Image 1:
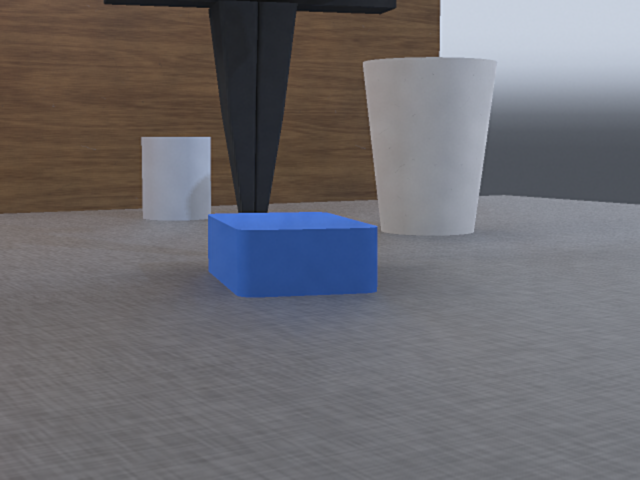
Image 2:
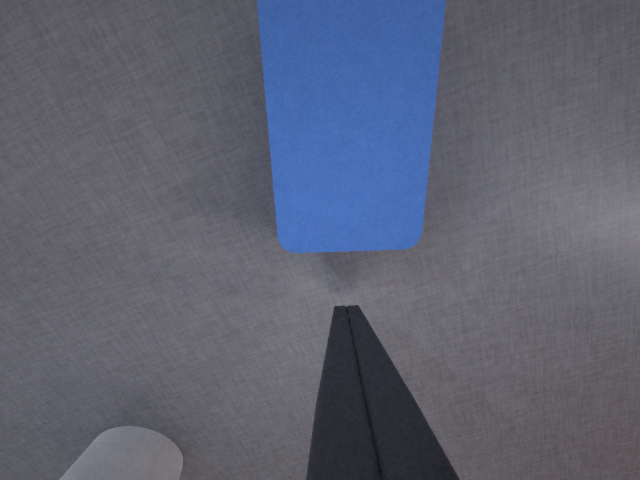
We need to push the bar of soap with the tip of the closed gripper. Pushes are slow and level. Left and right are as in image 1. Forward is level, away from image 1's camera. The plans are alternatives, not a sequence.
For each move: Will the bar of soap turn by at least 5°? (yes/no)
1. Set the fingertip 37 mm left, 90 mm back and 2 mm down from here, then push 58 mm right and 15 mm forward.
yes
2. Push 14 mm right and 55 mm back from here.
no
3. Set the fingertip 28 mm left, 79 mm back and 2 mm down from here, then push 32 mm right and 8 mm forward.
no
